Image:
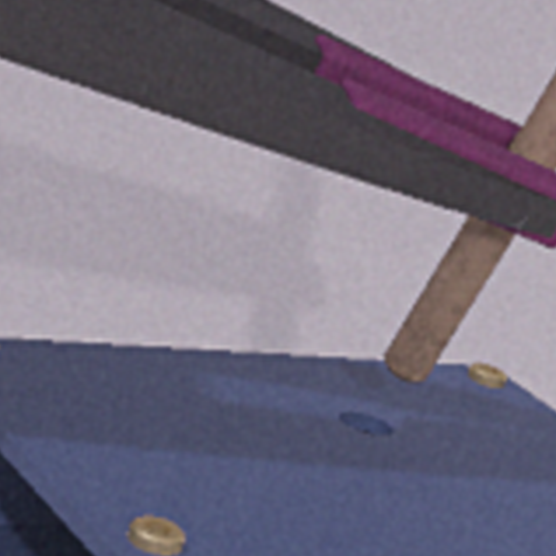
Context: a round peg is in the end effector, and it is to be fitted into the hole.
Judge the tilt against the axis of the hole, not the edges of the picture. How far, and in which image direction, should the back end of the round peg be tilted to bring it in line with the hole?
13° to the left
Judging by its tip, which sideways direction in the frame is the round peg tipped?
Left
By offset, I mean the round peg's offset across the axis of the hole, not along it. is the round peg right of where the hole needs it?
yes
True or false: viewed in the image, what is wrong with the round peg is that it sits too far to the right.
True
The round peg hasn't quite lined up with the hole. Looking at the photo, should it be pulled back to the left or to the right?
It should be pulled back to the left.
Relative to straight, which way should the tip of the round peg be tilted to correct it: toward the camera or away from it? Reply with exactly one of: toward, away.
toward
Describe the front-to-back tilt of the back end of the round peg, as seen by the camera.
Leaning toward the camera
